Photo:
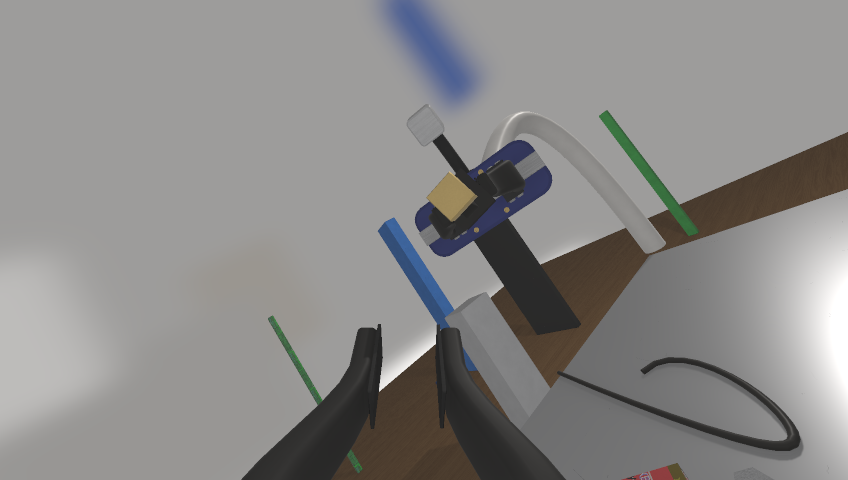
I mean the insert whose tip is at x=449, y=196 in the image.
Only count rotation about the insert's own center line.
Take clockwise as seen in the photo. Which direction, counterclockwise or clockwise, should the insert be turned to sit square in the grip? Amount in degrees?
Clockwise, 13 deg
